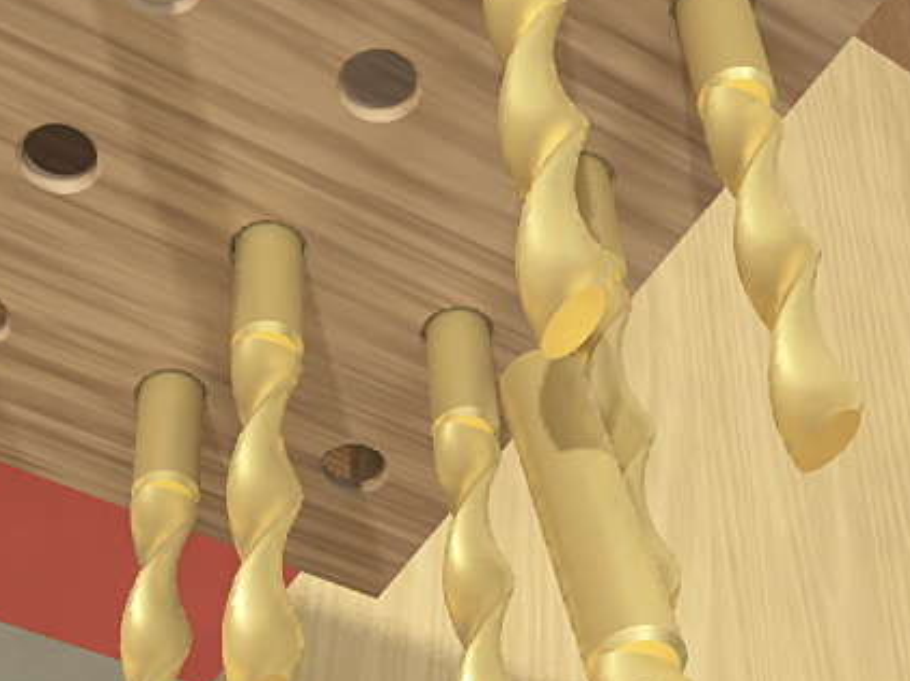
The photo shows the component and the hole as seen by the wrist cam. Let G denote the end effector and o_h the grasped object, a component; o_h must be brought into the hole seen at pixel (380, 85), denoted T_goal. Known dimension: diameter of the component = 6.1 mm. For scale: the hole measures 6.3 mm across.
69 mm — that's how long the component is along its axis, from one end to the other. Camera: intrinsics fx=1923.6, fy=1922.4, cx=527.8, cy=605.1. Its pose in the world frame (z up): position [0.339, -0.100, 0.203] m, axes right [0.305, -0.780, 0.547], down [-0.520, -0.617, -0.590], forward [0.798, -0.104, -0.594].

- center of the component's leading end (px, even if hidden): (540, 380)
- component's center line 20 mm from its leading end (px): (600, 556)
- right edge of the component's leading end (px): (573, 375)
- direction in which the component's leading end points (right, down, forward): [-0.18, -0.64, 0.75]
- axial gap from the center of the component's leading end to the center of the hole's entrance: 38.1 mm
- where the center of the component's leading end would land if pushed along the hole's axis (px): (501, 76)
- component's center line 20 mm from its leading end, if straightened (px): (567, 591)
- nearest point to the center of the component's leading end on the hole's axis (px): (396, 391)
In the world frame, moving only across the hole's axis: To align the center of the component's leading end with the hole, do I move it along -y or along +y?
+y
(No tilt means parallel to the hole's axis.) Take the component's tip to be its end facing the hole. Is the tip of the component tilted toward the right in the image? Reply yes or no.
no
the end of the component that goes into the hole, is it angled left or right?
left
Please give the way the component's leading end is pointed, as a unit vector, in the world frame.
[0.87, 0.46, -0.17]
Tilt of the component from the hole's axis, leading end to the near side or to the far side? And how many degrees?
7.5° to the far side
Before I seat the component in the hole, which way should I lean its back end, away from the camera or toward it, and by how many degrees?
Away from the camera, by 7.5 degrees.
